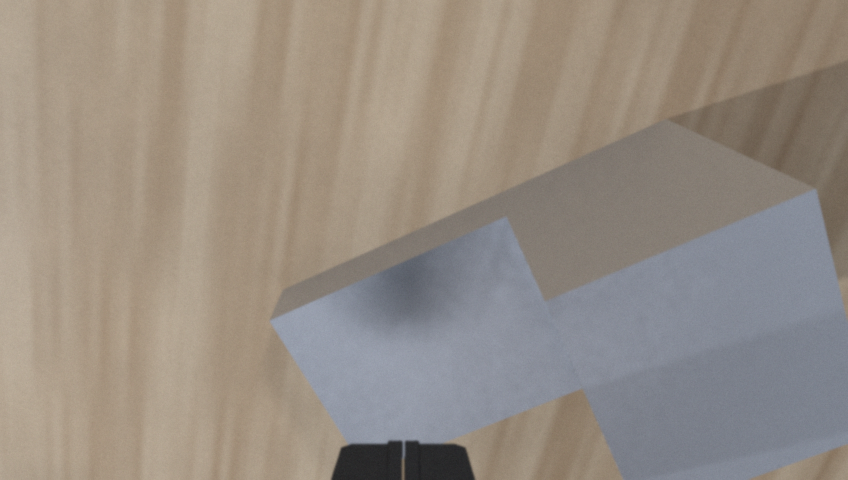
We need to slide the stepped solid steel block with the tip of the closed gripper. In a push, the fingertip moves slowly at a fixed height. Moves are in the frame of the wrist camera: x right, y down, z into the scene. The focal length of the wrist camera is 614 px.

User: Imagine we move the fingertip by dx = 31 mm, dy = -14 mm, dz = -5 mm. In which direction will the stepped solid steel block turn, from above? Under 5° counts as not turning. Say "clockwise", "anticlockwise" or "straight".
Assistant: straight
